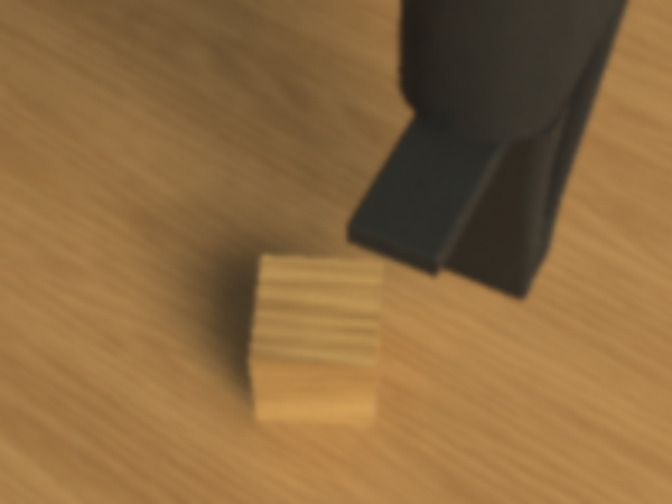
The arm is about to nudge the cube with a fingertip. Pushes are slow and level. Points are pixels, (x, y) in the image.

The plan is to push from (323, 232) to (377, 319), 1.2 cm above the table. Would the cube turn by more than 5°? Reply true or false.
true

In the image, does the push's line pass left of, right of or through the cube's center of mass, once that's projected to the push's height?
Right of it

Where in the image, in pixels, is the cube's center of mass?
(318, 341)

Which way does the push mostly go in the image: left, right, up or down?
down
